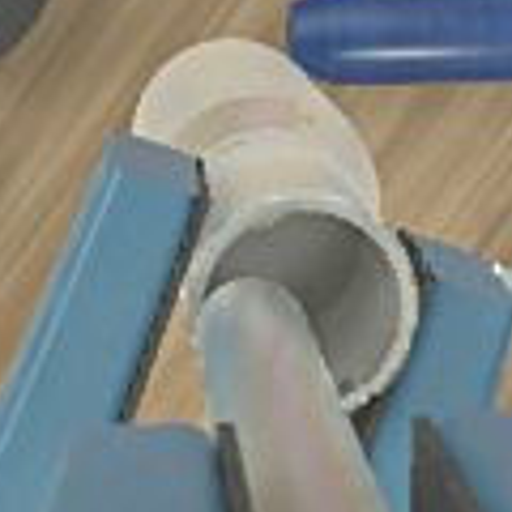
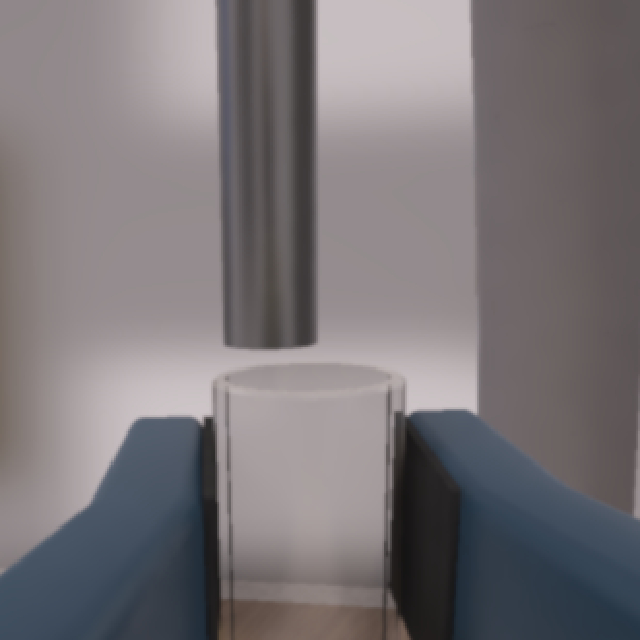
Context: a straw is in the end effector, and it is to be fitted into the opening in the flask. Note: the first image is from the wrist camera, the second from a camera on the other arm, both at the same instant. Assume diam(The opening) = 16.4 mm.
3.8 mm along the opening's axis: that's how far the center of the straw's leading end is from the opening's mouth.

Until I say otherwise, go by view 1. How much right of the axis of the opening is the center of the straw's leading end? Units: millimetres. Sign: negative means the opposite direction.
-4.4
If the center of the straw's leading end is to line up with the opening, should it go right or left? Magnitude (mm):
right, 4.4 mm
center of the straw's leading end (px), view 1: (251, 333)
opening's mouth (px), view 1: (302, 310)
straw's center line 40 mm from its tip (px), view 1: (290, 467)
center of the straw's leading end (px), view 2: (270, 342)
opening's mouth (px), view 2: (307, 376)
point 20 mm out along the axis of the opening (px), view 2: (307, 165)
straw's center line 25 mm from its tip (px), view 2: (267, 62)
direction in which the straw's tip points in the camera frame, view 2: [0.03, 0.96, 0.28]
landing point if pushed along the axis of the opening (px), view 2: (270, 382)
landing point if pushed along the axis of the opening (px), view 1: (248, 324)
